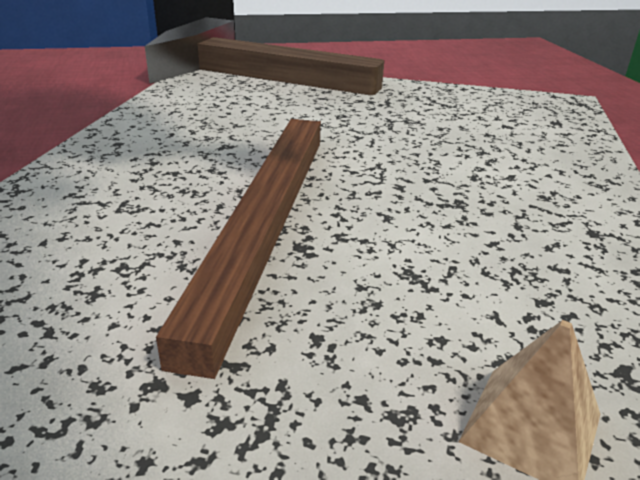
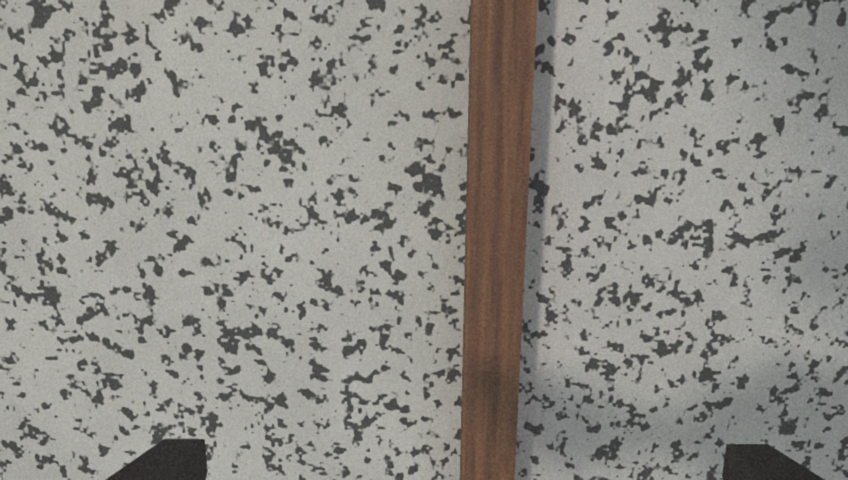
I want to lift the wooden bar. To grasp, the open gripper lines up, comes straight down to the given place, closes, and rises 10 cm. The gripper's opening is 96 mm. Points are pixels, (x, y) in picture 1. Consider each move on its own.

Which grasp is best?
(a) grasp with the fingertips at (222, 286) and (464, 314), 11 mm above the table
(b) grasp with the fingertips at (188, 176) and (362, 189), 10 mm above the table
(b)

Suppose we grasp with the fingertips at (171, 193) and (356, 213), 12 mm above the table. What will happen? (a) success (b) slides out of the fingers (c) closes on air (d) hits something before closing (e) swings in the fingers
a

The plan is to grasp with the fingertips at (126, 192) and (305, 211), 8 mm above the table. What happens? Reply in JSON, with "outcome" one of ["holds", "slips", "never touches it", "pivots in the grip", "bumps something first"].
{"outcome": "holds"}

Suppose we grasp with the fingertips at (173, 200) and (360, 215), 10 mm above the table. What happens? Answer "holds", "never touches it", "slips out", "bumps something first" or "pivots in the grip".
holds

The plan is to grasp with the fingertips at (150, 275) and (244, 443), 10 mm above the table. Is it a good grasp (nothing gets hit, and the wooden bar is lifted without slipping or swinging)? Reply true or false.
false

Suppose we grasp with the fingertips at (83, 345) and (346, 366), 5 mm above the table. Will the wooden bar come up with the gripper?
Yes

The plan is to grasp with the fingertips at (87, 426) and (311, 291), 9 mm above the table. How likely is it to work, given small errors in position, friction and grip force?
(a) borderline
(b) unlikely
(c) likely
b

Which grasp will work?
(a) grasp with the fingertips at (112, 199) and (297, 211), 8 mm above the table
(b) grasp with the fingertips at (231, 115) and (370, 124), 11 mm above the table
(a)
